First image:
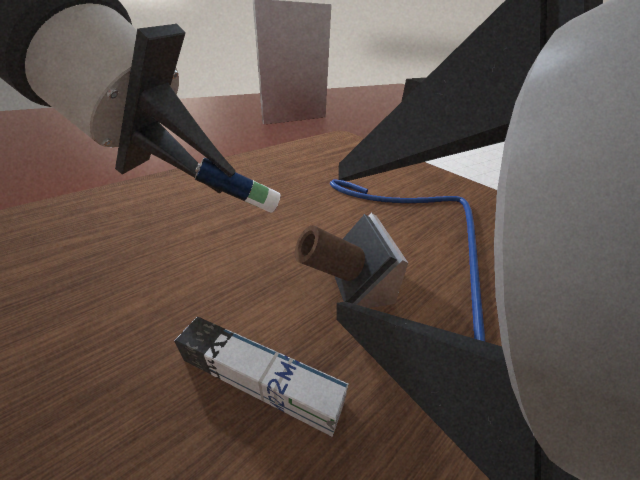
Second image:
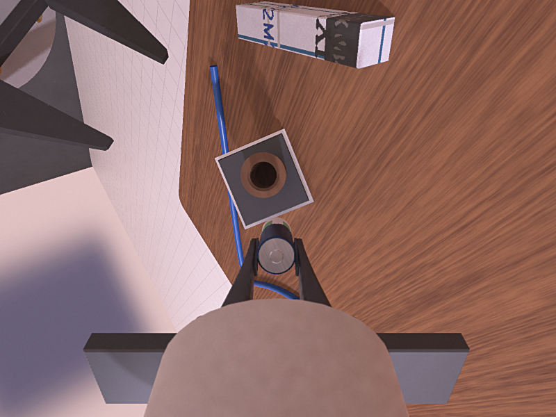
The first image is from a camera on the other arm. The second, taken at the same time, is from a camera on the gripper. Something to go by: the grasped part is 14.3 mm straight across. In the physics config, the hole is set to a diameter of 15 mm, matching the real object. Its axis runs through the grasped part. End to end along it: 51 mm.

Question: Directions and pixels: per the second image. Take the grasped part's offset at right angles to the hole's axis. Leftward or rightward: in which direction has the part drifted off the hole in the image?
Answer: Rightward

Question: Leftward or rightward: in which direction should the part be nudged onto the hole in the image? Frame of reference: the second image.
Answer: Leftward

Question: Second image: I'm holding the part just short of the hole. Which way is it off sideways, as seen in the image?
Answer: Right.

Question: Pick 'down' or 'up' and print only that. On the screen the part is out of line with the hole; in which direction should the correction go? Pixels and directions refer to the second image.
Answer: up

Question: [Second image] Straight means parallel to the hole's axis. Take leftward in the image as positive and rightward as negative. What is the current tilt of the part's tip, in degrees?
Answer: 2°

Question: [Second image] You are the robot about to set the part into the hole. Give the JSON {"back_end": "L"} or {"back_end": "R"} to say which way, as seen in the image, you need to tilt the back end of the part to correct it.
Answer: {"back_end": "L"}

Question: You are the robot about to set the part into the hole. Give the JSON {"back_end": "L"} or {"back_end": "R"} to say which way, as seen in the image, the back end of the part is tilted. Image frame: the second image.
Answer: {"back_end": "R"}
